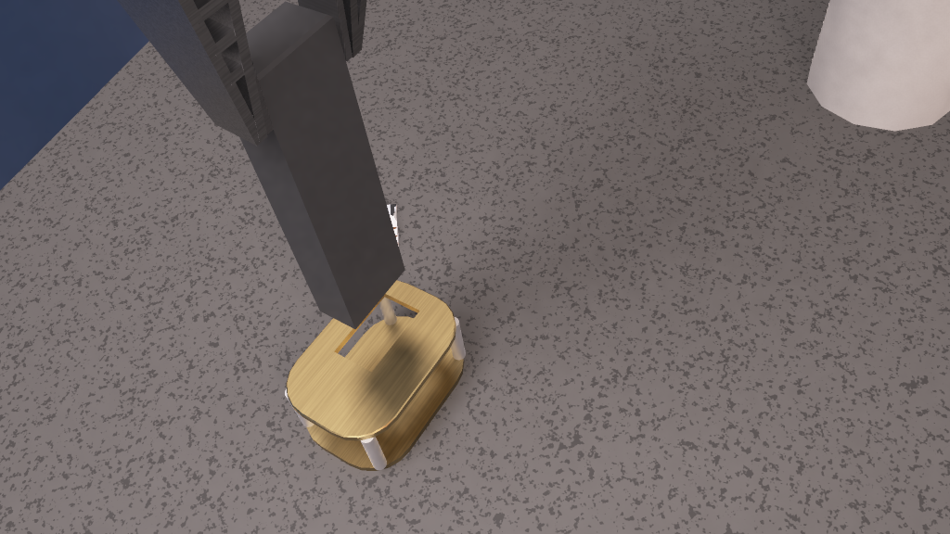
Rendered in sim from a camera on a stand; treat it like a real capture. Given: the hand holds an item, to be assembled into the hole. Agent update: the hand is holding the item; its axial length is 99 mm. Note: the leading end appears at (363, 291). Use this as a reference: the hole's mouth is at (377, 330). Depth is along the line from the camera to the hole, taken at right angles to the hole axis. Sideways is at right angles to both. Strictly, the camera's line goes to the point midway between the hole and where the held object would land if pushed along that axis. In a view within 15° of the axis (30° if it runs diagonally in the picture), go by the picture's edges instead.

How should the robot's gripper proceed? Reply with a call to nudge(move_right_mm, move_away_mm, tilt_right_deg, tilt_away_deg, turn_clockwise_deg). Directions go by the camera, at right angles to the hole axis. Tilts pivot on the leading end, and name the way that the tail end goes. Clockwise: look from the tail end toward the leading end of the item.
nudge(-0.1, -0.2, 0, 0, 0)
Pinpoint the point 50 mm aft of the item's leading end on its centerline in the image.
(325, 187)
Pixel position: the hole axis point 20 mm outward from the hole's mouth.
(365, 298)
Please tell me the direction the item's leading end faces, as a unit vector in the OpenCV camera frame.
[0.10, 0.61, 0.79]
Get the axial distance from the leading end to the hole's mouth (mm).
23.5 mm
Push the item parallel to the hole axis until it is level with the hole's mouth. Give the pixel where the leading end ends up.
(377, 330)
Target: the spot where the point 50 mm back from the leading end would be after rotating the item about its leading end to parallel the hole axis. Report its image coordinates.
(325, 187)
